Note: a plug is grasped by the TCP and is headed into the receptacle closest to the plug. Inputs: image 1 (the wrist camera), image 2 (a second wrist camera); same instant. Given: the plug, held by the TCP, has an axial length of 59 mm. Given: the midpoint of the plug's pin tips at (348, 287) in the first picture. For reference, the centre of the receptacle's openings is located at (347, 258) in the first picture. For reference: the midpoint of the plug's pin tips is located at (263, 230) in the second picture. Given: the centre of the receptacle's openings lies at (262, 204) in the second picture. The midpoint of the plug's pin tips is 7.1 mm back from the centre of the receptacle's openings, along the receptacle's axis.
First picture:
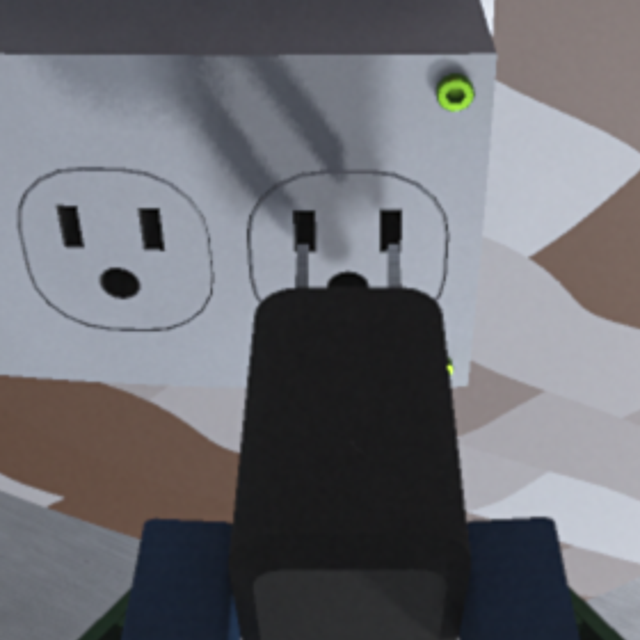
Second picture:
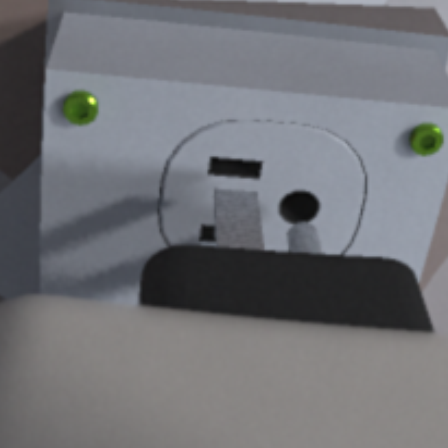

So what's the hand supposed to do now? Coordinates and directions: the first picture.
It's lined up and straight, so push it straight in.
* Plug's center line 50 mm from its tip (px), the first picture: (349, 579)
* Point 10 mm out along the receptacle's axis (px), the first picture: (348, 301)
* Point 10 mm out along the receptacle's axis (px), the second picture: (267, 241)
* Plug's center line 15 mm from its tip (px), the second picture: (271, 292)
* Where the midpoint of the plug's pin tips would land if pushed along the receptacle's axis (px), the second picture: (260, 204)
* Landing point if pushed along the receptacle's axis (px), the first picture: (348, 256)
